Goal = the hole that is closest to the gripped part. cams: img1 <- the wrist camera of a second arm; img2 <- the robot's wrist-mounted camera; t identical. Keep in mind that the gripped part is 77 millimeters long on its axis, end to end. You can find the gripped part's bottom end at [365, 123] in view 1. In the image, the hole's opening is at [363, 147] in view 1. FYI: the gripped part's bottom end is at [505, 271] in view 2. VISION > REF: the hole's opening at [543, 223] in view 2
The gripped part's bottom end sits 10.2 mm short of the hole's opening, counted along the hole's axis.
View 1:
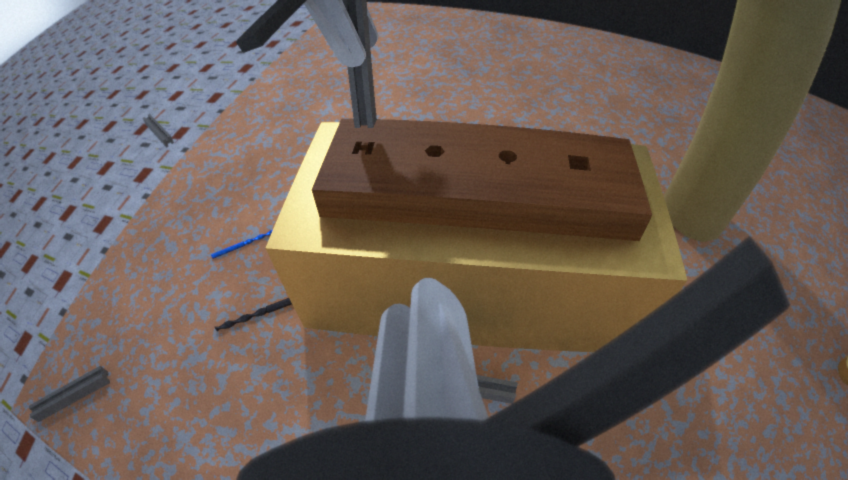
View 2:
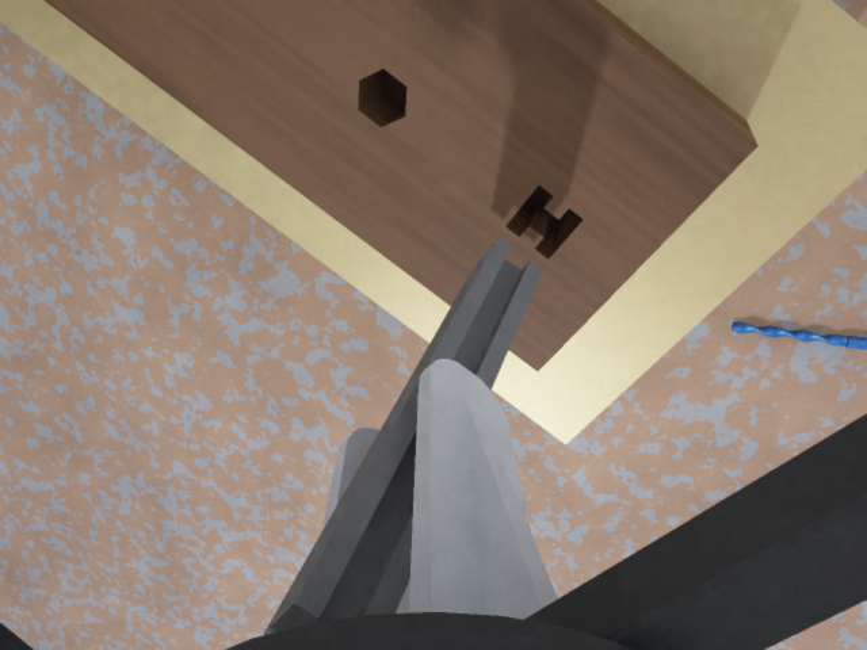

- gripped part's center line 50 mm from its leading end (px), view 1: [356, 33]
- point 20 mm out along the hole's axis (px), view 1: [358, 117]
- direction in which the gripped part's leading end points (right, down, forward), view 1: [0.02, 0.75, 0.67]
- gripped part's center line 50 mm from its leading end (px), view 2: [408, 465]
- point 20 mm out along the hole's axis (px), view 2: [527, 262]
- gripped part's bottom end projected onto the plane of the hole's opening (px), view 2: [515, 251]
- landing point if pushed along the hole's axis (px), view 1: [367, 138]

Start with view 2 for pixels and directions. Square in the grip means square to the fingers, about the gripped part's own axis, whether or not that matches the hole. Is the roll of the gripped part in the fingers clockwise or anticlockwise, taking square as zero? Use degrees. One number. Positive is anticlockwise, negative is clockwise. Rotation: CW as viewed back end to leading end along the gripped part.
11

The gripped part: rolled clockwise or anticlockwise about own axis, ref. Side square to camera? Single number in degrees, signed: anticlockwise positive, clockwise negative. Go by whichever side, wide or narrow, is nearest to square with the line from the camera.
-11

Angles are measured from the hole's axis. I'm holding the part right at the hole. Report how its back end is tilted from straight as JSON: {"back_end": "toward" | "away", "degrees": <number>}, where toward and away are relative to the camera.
{"back_end": "away", "degrees": 10}

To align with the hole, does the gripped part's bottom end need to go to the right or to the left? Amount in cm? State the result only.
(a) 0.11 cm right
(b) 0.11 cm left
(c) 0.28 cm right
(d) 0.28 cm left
c

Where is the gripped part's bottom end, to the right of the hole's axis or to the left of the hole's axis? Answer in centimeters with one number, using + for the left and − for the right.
0.28

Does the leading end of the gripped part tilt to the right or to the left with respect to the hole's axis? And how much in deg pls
right, 1°

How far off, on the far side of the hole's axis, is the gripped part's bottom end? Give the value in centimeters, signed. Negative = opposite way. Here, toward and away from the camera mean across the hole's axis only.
0.76

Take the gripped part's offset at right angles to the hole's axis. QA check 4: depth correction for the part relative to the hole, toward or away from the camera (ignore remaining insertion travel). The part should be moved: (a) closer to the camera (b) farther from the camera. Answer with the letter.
a

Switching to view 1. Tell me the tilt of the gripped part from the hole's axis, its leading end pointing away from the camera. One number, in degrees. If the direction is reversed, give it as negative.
-10

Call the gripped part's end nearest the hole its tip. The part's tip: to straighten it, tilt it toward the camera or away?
Away, by 10°.
